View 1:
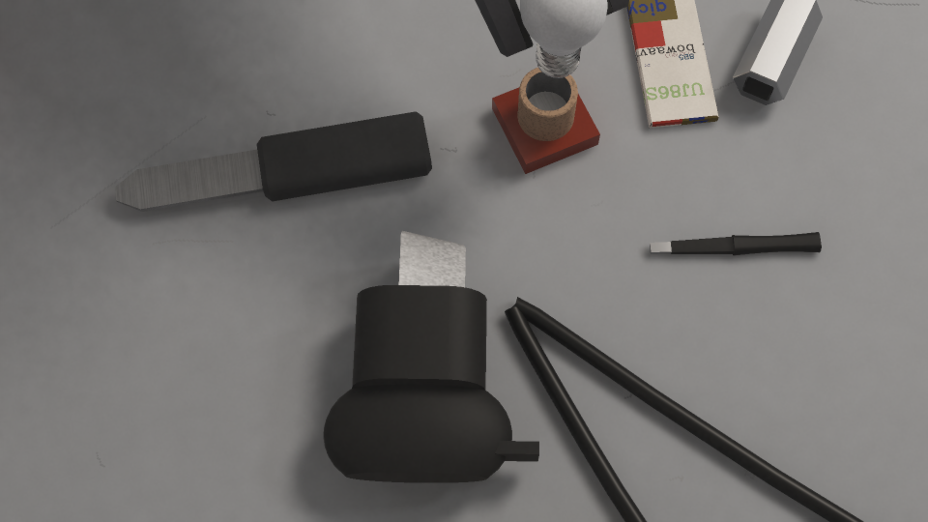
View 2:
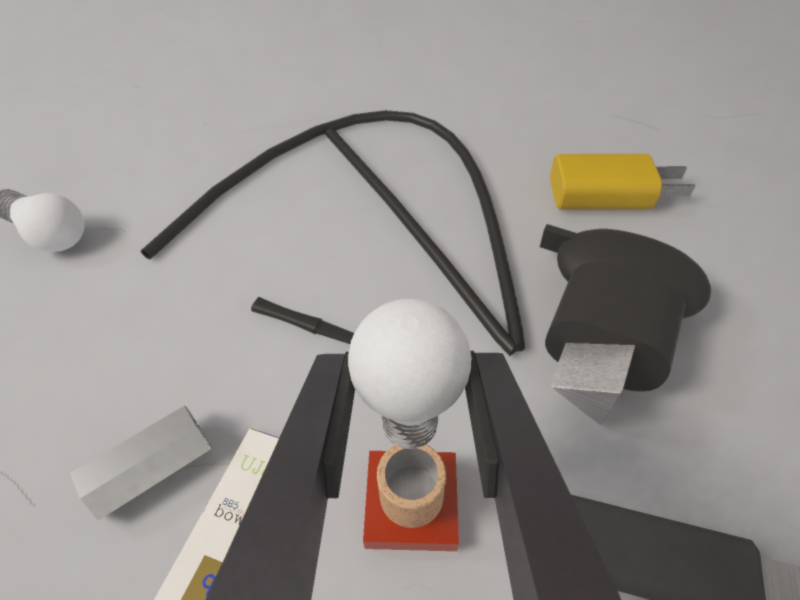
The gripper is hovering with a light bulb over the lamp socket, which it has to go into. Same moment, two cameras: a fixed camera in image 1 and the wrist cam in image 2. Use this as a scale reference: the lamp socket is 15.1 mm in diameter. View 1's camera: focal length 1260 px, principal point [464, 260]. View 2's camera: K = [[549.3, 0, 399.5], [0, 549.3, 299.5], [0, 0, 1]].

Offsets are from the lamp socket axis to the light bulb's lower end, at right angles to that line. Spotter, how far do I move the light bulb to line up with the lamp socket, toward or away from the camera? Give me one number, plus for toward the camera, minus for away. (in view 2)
+3.0 mm
